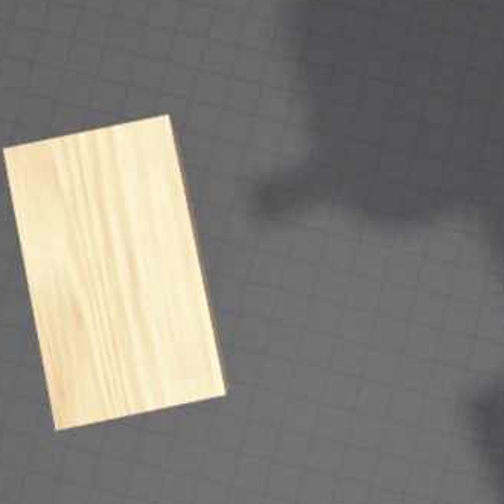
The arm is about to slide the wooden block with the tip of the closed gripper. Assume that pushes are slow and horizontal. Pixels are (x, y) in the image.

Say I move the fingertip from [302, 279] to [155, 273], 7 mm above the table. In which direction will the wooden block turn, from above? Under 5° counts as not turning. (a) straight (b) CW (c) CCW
a
